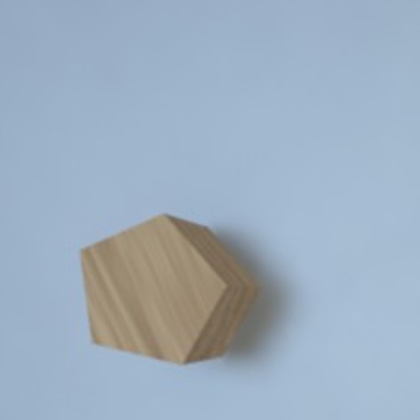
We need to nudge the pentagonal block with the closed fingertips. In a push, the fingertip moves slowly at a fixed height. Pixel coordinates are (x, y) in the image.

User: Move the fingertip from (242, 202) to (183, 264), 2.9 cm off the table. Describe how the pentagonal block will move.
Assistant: It slides along with almost no turn.
